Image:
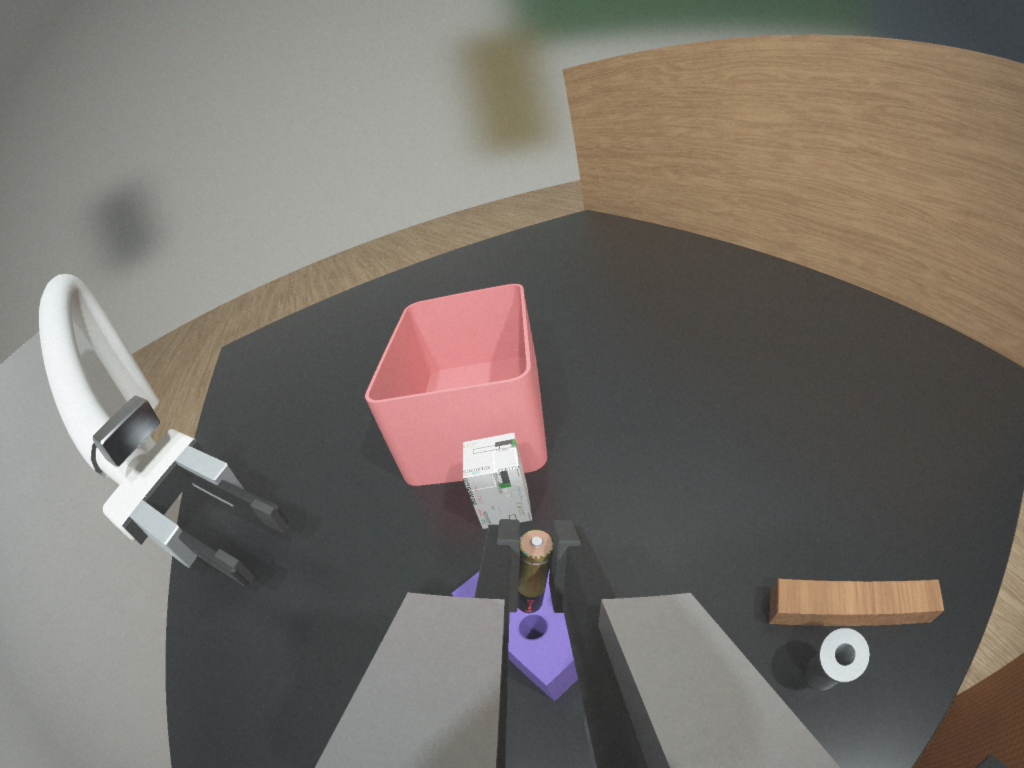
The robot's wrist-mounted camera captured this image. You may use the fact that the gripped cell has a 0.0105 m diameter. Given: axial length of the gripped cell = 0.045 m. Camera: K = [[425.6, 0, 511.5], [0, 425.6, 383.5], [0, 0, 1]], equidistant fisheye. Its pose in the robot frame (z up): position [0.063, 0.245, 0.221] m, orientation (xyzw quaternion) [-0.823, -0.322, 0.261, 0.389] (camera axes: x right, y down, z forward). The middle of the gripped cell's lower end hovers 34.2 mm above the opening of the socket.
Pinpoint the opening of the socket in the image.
[532, 626]
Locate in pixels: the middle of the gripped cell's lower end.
[529, 601]
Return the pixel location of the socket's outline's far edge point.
[528, 614]
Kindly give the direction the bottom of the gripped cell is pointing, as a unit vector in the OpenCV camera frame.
[-0.02, 0.80, 0.59]
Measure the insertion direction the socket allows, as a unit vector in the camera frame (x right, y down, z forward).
[0.18, 0.81, 0.56]
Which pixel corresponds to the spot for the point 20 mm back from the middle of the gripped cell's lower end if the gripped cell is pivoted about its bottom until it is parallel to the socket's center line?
[520, 577]
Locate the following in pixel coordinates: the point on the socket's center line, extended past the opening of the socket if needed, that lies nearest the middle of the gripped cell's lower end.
[520, 594]
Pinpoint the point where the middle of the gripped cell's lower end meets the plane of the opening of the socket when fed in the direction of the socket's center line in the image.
[540, 632]
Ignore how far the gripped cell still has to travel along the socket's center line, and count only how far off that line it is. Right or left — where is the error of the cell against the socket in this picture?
Right
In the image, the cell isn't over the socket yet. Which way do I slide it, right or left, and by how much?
Left, 2.2 mm
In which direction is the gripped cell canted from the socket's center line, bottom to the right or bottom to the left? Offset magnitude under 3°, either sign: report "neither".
Left
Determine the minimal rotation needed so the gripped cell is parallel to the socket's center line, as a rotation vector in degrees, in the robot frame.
[7, -9, 0]
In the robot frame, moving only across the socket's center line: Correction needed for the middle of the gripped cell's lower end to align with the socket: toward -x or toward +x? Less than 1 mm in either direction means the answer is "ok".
-x
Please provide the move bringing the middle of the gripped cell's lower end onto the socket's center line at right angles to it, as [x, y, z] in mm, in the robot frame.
[-5.0, -0.1, 0.0]
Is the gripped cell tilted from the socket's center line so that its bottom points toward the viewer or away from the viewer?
Away
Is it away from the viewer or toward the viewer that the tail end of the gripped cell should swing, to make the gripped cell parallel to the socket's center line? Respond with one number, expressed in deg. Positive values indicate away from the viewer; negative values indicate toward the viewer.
5
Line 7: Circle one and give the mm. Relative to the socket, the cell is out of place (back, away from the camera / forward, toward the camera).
Forward, toward the camera, 4.4 mm
